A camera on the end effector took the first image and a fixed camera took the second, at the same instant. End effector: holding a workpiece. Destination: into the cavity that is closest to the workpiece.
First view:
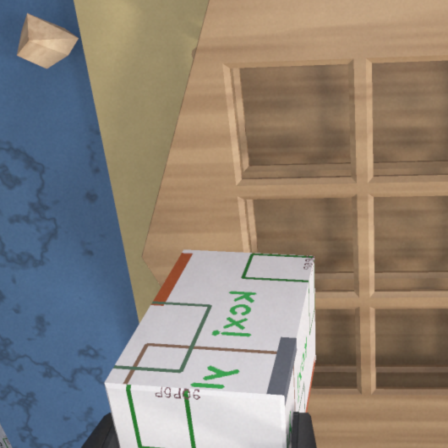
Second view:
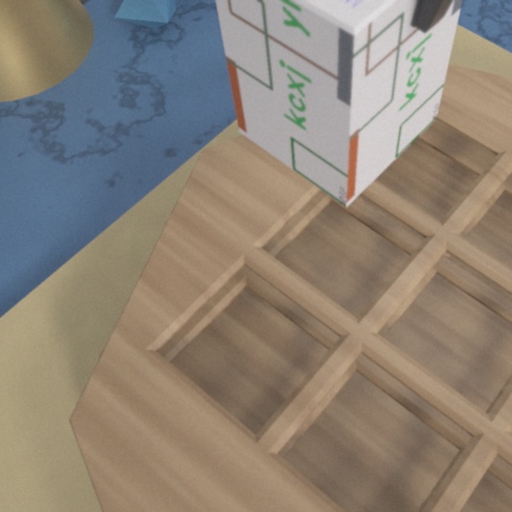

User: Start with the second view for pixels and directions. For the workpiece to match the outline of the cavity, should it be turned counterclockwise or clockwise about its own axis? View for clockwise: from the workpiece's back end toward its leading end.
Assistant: Counterclockwise
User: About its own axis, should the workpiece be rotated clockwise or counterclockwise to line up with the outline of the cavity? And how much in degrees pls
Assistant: Counterclockwise, 3°
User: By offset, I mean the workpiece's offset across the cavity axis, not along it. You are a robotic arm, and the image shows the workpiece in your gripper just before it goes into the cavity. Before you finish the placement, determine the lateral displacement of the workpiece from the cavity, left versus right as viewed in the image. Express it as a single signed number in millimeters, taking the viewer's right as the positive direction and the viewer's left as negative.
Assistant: -7 mm
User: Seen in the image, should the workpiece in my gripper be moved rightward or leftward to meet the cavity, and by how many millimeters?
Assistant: Rightward, 7 mm
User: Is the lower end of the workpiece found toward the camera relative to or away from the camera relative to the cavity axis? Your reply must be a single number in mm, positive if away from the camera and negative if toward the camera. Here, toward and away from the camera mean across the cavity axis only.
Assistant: 8
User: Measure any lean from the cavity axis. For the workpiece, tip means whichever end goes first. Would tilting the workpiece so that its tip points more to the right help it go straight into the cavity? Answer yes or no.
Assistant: no
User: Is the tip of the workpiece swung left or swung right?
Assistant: It's swung right.
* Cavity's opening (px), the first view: [300, 248]
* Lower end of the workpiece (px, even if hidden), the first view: [252, 305]
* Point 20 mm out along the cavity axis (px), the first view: [294, 274]
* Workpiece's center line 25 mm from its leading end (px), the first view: [234, 358]
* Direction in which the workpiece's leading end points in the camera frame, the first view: [0.10, -0.47, 0.88]
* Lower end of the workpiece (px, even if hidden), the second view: [337, 127]
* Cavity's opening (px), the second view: [345, 239]
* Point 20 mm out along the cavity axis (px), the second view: [351, 205]
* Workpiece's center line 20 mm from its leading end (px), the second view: [338, 75]
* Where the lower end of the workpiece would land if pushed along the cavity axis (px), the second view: [326, 217]
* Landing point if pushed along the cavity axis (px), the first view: [272, 241]
